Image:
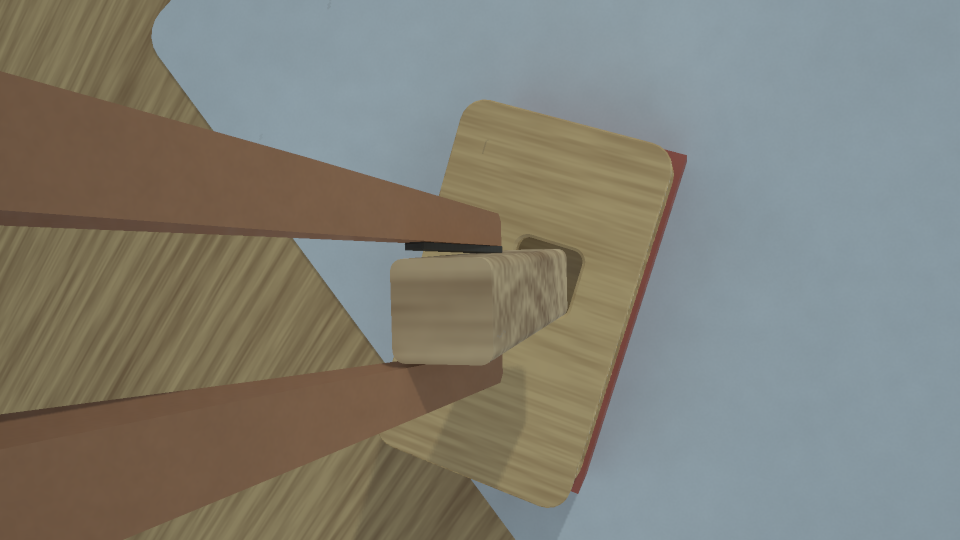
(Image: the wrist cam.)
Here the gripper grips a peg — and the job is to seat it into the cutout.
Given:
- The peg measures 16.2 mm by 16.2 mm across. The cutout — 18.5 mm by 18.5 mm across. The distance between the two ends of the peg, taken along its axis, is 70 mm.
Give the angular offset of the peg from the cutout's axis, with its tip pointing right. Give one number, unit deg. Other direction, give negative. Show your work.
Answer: Tip at (533, 282)
50 mm back along its center line: (476, 300)
If it were straight, that would be at (476, 300)
The difference has a component of 0.0 px left
At about 5.43 px/mm, that's 0.0 / 5.43 = 0.0 mm
Its back end leans asin(0.0 / 50) = 0° that way
So: 0
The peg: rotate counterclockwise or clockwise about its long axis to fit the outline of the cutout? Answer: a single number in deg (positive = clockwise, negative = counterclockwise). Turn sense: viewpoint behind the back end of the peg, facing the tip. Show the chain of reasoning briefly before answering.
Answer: Across its tip, its midline runs from (532, 249) to (534, 316)
Matched to the cutout, that would run from (543, 250) to (524, 314)
So it's rolled about 18° counterclockwise
So: 18
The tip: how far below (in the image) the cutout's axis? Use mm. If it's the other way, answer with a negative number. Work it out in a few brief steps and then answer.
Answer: Tip at (533, 282), cutout at (542, 276)
Gap along the axis ≈ 20.6 mm
Pushed straight in, it lands at (549, 278)
Its miss has a component of 1.2 px down in the image
Scale that way ≈ 3.71 px/mm
Offset = 1.2 / 3.71 = 0.3 mm
So: 0.3
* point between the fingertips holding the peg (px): (494, 297)
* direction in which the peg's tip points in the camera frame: [0.27, -0.05, 0.96]
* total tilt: 0°
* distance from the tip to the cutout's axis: 1.9 mm
